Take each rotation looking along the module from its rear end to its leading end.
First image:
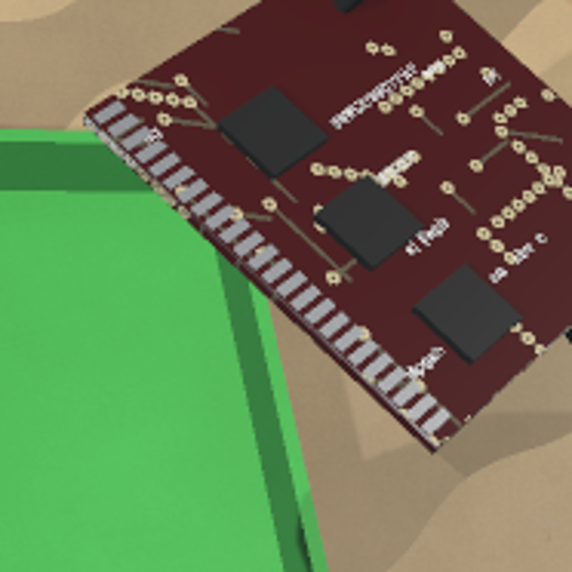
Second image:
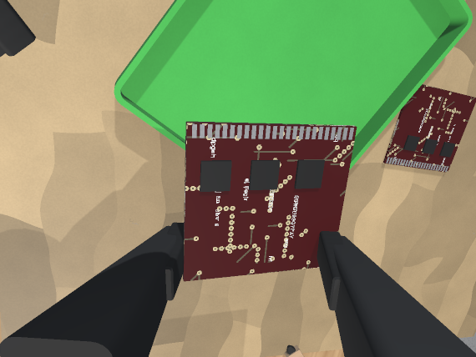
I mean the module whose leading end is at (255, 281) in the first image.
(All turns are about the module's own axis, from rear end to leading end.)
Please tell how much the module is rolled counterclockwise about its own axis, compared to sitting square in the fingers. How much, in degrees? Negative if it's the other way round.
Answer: -20

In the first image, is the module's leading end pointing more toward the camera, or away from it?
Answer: Toward
